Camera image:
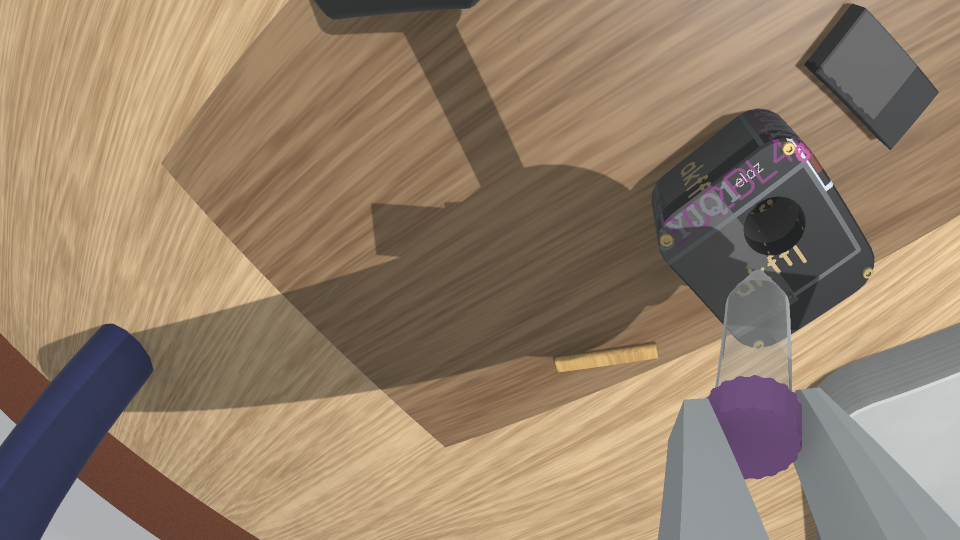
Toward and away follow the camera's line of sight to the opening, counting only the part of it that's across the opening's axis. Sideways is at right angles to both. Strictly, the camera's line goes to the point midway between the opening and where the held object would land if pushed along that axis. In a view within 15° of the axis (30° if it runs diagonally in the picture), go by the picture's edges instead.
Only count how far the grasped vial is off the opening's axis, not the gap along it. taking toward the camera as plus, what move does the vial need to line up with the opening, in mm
+0.9 mm
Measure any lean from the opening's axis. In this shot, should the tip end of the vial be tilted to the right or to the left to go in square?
It should be tilted to the left.
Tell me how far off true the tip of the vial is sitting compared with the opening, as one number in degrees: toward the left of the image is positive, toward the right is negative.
-10.7°
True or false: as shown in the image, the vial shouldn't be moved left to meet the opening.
True
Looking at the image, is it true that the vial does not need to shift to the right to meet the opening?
No
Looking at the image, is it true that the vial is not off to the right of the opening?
Yes
